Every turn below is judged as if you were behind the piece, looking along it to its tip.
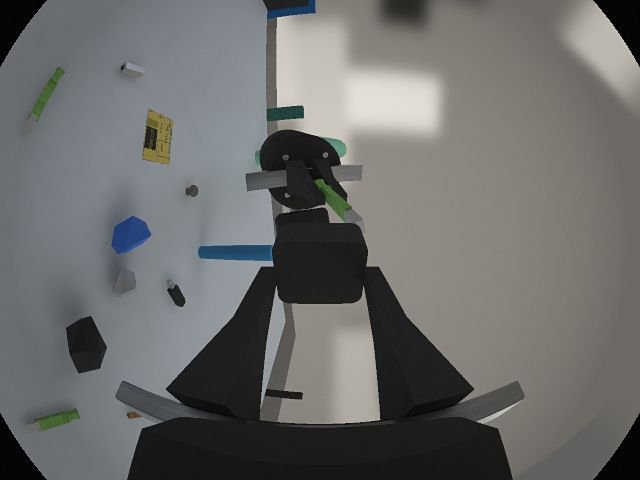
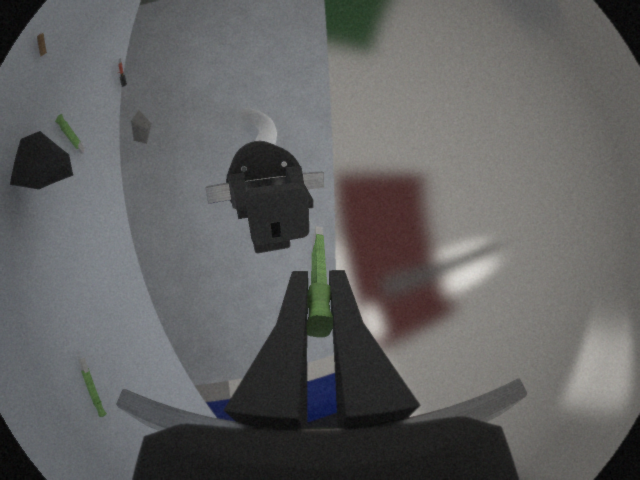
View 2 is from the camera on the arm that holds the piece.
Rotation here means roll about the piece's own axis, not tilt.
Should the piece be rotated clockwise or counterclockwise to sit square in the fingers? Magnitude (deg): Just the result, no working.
Counterclockwise, 15°
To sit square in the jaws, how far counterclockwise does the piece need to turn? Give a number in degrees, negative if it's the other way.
15
